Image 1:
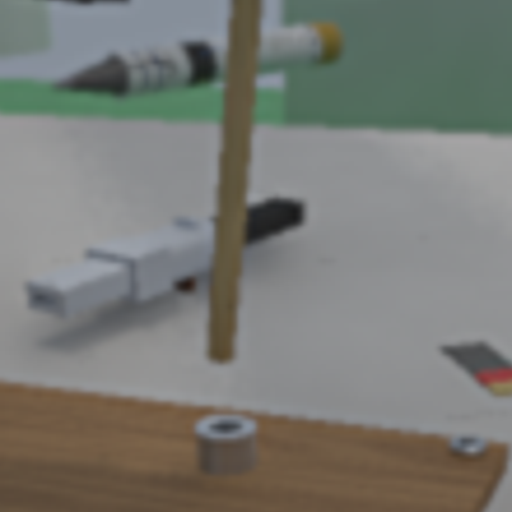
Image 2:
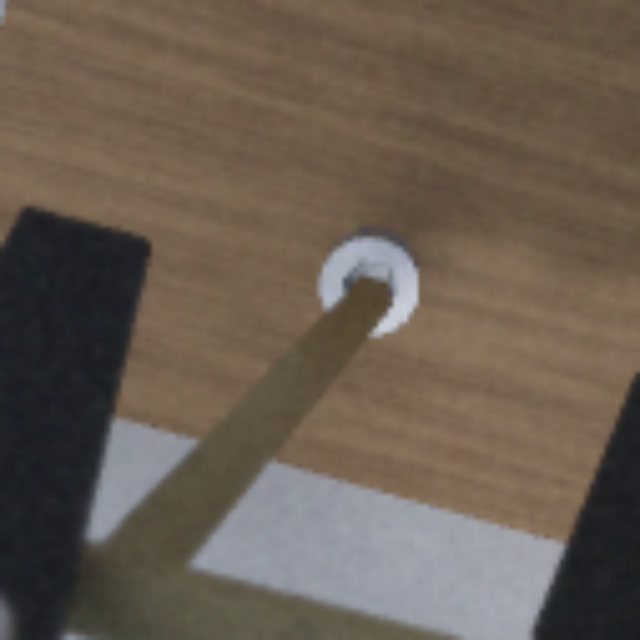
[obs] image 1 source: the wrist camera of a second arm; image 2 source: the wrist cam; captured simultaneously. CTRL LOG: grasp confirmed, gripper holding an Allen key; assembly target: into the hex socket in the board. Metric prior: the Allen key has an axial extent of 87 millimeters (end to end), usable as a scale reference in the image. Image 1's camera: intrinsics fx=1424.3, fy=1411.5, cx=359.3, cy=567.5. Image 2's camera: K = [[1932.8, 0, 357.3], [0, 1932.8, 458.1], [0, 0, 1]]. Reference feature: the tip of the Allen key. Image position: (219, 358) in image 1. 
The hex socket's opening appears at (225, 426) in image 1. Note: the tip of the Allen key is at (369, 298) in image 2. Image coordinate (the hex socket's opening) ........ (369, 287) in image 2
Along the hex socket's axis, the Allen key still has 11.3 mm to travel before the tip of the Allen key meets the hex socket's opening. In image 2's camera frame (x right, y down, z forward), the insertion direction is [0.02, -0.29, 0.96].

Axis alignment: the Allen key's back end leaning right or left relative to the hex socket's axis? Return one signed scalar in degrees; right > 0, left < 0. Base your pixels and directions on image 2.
-6.9
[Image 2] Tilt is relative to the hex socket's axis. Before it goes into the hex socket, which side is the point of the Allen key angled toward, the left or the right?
It's angled toward the right.
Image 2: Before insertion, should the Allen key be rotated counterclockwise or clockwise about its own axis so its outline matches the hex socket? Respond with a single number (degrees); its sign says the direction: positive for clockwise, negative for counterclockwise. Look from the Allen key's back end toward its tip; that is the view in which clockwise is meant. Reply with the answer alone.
3.6
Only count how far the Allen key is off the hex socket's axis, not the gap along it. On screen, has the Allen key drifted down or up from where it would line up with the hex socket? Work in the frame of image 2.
Up
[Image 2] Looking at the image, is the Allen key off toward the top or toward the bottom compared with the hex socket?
It's off toward the top of the image.
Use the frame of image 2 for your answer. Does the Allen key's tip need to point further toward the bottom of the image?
No
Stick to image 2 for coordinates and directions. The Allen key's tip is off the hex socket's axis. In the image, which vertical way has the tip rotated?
Down
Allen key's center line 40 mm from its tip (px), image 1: (240, 81)
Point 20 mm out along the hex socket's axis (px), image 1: (219, 299)
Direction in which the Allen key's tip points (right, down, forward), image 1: [-0.12, 0.84, 0.52]
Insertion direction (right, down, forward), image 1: [0.00, 0.88, 0.48]
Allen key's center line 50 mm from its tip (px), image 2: (259, 424)
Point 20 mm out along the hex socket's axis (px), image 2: (365, 336)
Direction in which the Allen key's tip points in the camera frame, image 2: [0.14, -0.24, 0.96]
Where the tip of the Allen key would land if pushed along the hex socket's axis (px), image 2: (371, 273)
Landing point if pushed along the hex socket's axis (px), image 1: (223, 429)
